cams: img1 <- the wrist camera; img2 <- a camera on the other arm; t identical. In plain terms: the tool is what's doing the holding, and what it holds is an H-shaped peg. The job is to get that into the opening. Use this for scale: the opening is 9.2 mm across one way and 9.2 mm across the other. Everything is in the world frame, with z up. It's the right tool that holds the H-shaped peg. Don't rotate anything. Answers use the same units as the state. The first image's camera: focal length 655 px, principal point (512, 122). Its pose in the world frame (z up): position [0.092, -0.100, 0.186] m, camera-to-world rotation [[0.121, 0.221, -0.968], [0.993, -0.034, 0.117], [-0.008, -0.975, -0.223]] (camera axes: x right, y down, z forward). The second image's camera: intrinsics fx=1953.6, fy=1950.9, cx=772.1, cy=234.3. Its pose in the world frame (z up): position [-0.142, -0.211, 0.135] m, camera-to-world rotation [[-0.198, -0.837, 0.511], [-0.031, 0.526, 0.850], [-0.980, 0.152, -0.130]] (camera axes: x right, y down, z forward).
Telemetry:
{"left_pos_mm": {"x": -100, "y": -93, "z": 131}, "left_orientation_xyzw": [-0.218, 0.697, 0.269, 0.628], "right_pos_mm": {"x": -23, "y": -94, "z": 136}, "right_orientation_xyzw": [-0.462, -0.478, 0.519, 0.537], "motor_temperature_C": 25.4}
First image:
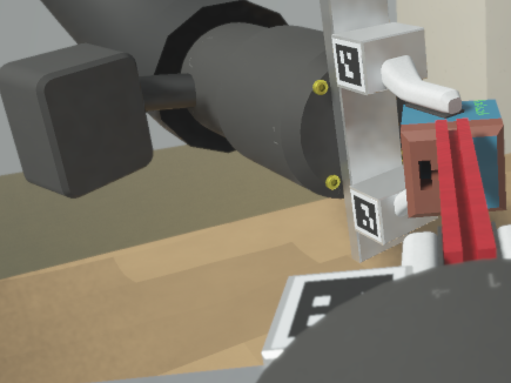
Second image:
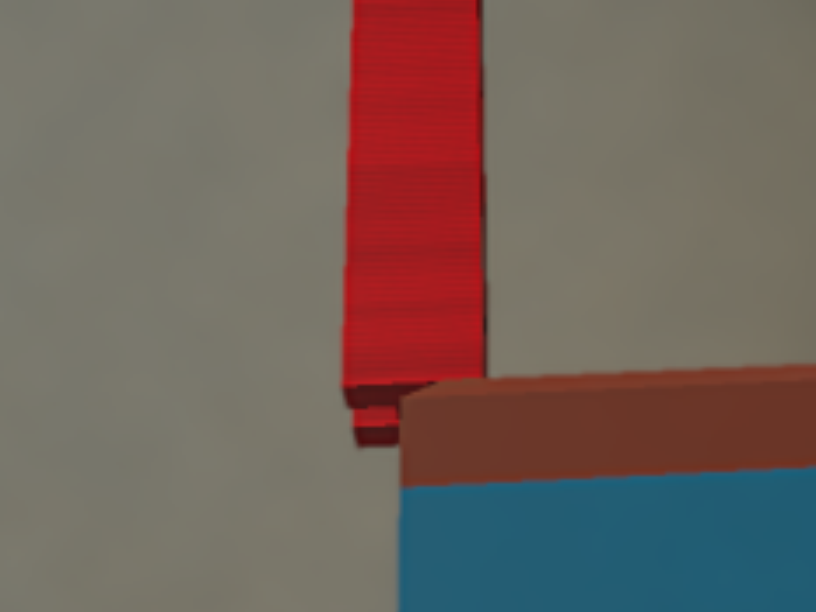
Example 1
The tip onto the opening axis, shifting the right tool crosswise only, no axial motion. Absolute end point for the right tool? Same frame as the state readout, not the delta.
{"x": -25, "y": -99, "z": 123}
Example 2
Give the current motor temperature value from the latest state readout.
25.4 C
